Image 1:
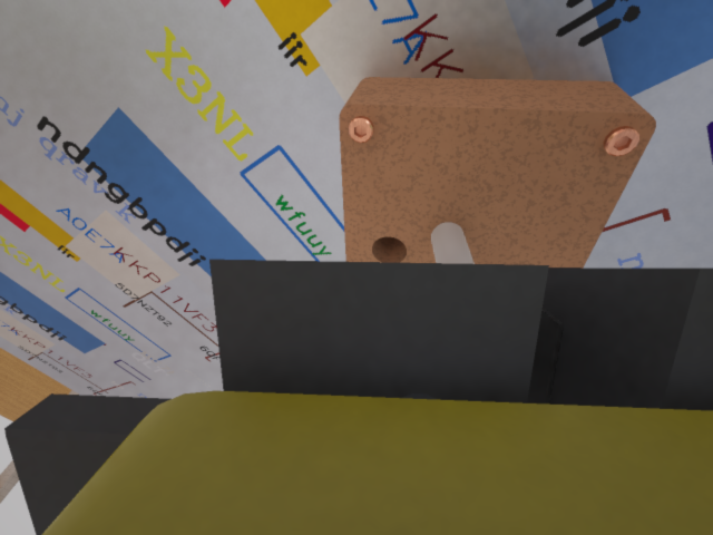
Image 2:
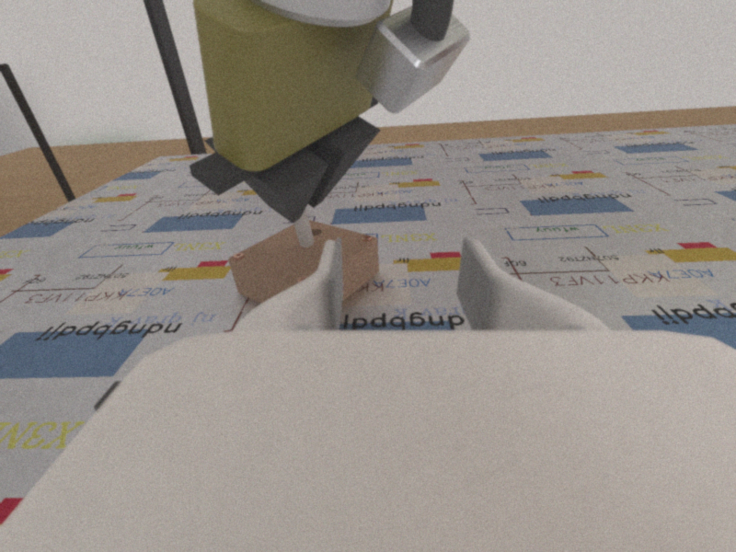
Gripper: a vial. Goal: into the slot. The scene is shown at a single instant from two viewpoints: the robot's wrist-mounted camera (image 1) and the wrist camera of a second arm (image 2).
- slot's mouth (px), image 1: (389, 250)
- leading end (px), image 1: (446, 234)
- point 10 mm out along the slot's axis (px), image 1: (384, 273)
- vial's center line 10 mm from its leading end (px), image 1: (452, 256)
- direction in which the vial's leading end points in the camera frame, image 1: [0.06, -0.62, 0.78]
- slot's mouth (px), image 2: (314, 232)
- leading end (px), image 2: (307, 243)
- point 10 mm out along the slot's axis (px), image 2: (312, 218)
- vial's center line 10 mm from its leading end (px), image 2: (303, 229)
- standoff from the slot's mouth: 1.0 mm
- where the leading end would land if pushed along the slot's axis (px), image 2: (307, 245)
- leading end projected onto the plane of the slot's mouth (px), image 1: (446, 232)
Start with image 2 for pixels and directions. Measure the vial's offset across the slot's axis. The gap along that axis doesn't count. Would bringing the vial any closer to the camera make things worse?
Yes
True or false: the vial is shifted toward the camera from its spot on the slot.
True
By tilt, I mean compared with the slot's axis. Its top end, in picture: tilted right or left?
left
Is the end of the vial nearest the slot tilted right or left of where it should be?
right
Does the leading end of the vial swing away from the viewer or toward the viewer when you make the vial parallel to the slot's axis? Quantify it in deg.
toward, 8 degrees
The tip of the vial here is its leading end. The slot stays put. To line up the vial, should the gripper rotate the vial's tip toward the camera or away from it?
Rotate the tip 8° toward the camera.
